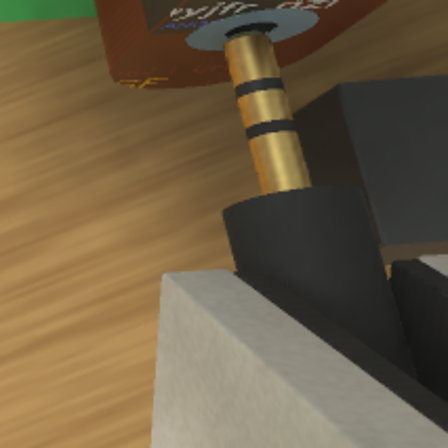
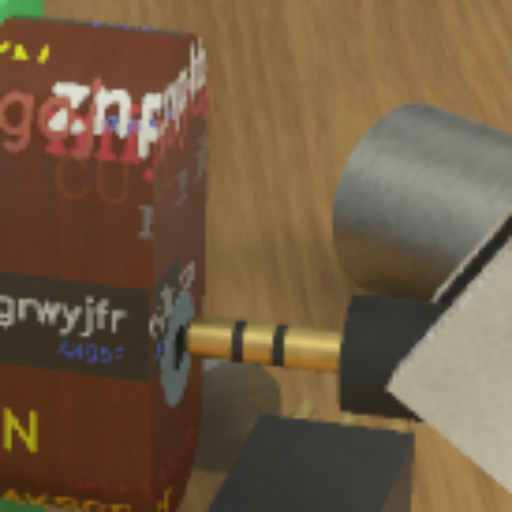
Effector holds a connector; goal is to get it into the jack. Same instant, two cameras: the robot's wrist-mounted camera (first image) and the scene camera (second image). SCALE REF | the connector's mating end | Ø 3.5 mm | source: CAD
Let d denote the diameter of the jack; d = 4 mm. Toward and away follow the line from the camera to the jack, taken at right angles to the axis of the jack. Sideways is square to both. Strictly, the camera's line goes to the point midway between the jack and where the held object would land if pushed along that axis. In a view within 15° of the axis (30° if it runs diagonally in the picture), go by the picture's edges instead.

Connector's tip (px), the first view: (244, 36)
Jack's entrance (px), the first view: (251, 29)
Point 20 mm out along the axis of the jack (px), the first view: (312, 267)
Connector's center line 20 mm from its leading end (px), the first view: (311, 277)
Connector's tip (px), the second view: (187, 335)
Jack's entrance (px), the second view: (178, 348)
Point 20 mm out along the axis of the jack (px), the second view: (407, 377)
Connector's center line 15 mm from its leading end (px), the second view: (361, 354)
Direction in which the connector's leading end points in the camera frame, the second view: [-0.98, -0.13, 0.16]
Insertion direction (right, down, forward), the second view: [-0.97, -0.14, 0.17]
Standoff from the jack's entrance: 0.1 cm
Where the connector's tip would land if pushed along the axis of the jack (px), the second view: (173, 333)
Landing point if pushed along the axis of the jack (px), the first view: (241, 22)

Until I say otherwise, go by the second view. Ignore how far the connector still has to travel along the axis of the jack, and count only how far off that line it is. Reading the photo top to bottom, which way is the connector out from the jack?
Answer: Toward the top

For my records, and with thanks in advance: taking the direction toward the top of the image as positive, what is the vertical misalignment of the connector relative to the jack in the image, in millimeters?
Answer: +1 mm

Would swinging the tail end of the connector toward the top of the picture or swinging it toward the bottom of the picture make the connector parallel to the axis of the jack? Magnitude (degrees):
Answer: Down, 1°

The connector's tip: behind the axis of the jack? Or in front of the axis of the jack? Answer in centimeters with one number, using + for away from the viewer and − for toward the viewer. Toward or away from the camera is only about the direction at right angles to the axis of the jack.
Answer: -0.2
